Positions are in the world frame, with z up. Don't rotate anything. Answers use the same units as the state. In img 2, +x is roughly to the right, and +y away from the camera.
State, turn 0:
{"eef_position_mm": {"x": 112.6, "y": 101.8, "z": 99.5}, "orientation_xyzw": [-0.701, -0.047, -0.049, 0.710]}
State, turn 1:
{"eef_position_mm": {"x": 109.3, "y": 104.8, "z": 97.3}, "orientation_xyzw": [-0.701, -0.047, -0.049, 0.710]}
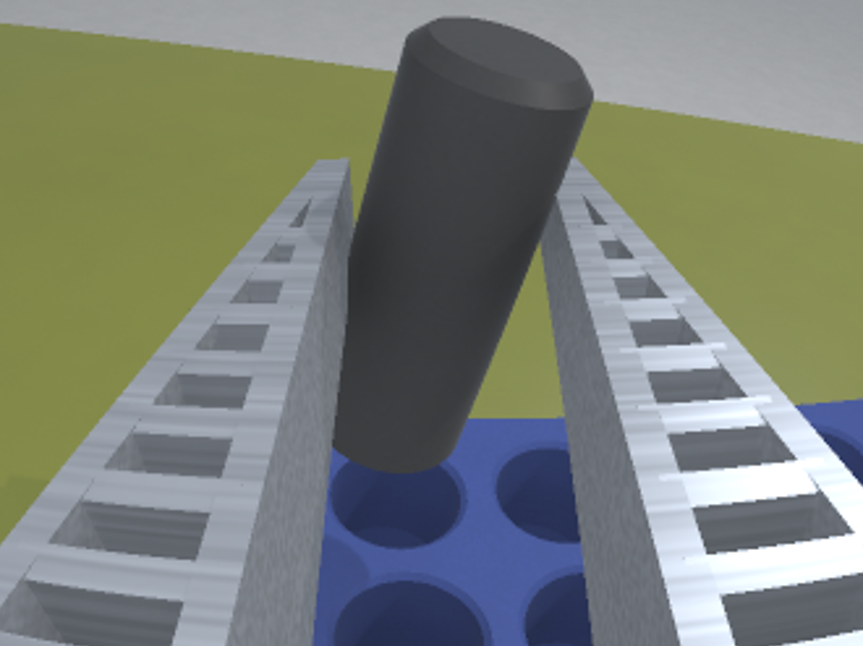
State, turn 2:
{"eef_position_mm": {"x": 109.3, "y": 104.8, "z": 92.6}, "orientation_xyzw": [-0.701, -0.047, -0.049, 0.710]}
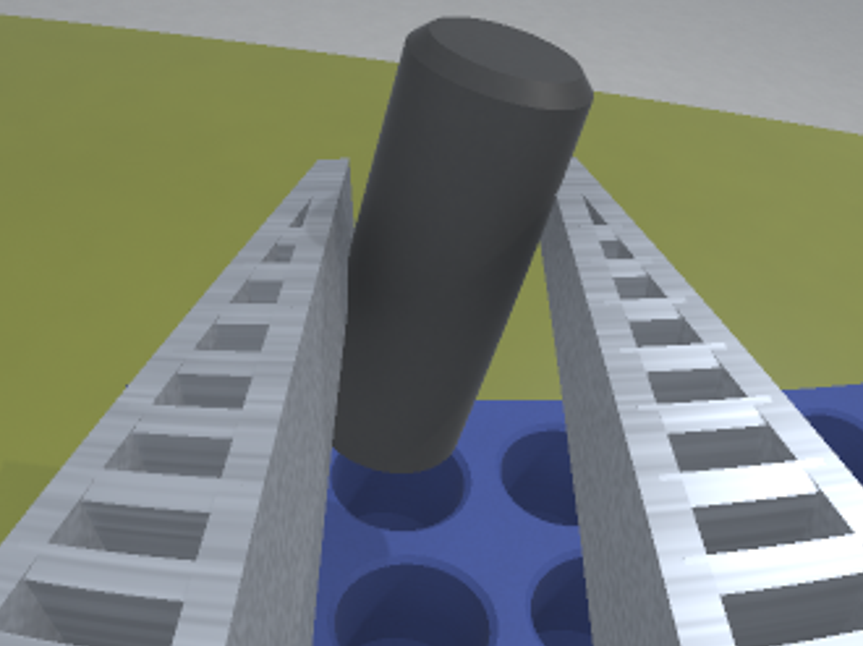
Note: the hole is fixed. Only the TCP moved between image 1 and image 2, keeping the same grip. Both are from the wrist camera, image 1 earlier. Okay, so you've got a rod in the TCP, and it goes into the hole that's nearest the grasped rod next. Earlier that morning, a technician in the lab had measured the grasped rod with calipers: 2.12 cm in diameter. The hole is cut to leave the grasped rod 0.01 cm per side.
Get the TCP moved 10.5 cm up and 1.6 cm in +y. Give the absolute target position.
{"x": 109.3, "y": 120.8, "z": 197.6}

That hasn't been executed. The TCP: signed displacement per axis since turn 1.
{"x": 0.0, "y": 0.0, "z": -4.7}

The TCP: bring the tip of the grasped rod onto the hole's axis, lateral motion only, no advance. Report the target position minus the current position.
{"x": 3.5, "y": 5.9, "z": 0.0}
